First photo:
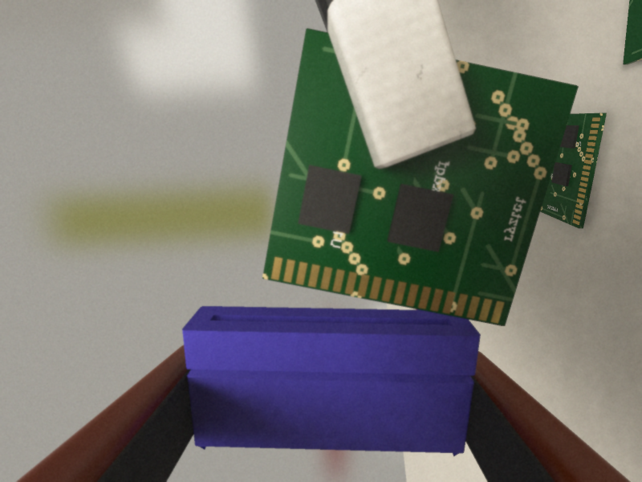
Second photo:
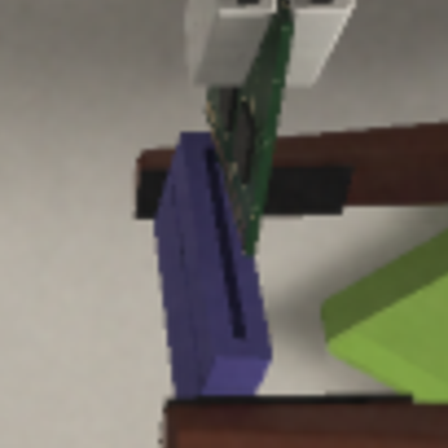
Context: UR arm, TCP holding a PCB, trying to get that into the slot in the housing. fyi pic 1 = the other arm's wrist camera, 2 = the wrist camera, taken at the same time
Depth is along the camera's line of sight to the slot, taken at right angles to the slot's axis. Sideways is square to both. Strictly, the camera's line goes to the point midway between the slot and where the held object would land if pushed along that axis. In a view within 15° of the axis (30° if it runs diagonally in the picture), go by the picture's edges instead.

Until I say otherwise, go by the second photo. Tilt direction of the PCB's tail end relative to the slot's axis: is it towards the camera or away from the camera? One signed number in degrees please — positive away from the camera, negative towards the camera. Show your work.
If it were straight, the PCB would be seen about 48° from end-on
It's seen about 56° from end-on
Its tail end leans 56 - 48 = 8° away from the camera, so its leading end points towards the camera
Answer: 8
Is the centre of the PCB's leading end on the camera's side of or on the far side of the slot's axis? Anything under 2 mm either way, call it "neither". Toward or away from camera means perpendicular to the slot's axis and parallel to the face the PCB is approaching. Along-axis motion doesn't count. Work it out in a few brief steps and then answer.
The second photo: leading end at (228, 179), slot at (223, 237)
The first photo: leading end at (383, 301), slot at (330, 319)
Let g be the gap along the axis, d the offset away from the second photo's camera, and s the offset to the right in the second photo
s ≈ -2.2 mm
In the second photo it looks 8.6 mm out along the axis: 0.71 g + 0.7 d + 0.01 s = 8.6
In the first photo it looks 3.1 mm out along the axis: 0.88 g - 0.16 d - 0.44 s = 3.1
Solving: g = 3.9 mm, d = 8.3 mm
Answer: Far side
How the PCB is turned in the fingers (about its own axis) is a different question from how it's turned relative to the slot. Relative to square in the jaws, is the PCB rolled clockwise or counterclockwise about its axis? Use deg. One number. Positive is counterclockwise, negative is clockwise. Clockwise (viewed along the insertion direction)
0
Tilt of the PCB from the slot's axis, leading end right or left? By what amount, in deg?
Right, 9°
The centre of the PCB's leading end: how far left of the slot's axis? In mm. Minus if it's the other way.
2.2
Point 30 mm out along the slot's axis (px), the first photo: (332, 133)
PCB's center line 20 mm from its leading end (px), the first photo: (412, 179)
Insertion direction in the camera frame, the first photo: [-0.01, 0.97, 0.26]
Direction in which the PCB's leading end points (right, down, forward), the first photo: [-0.20, 0.97, 0.17]
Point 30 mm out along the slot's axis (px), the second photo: (276, 89)
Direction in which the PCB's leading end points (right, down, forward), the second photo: [0.01, 0.77, 0.64]
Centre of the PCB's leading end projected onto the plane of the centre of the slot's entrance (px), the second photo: (222, 197)
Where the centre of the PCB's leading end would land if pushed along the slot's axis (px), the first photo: (382, 323)
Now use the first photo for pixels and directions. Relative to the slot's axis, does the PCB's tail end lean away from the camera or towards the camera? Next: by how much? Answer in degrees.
Away, 6°
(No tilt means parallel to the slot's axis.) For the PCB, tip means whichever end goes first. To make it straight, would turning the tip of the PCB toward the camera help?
No
